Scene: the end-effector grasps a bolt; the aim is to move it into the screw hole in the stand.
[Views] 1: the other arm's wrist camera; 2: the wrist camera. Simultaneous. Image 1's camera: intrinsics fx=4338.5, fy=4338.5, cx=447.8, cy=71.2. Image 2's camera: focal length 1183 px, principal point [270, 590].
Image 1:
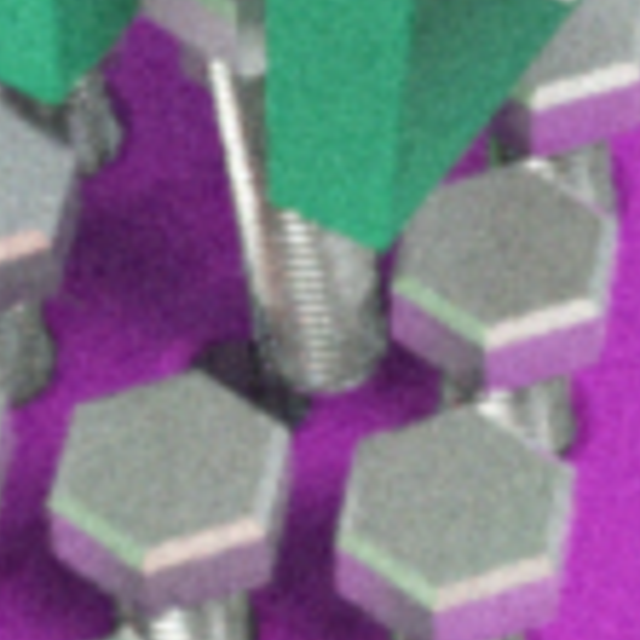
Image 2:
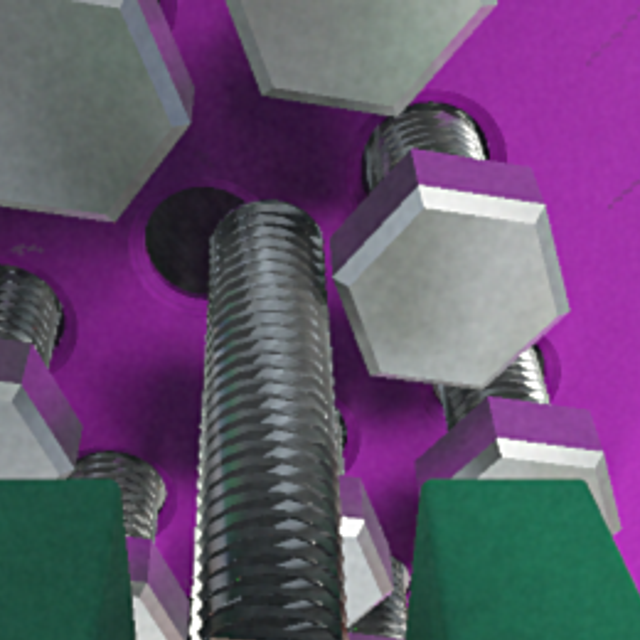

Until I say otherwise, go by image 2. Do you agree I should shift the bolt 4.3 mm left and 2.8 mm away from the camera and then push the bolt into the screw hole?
No. Swing the bolt's back end 6° towards the camera, pivoting on its tip. Then make that move, and push it straight in.
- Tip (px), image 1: [323, 343]
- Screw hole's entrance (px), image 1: [243, 383]
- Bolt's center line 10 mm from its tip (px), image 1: [310, 255]
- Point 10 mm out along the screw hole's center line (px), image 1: [236, 285]
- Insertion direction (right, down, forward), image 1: [0.00, 0.65, 0.76]
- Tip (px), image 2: [267, 247]
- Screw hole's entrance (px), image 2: [205, 250]
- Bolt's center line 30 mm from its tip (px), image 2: [269, 584]
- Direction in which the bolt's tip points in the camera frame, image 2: [-0.01, -0.77, 0.64]
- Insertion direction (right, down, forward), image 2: [0.00, -0.70, 0.72]
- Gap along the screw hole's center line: 4.3 mm
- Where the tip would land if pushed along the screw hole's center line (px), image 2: [267, 218]
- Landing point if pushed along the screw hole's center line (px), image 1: [325, 384]
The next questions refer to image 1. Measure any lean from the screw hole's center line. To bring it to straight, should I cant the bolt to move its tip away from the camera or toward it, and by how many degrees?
Tip toward the camera, 5°
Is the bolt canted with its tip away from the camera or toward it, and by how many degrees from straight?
Tip away from the camera, 5°
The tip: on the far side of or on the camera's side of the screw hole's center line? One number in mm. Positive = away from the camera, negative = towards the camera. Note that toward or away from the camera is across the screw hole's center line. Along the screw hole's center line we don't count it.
-0.5
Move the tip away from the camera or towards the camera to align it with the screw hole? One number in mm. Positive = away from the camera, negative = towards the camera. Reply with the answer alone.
0.5
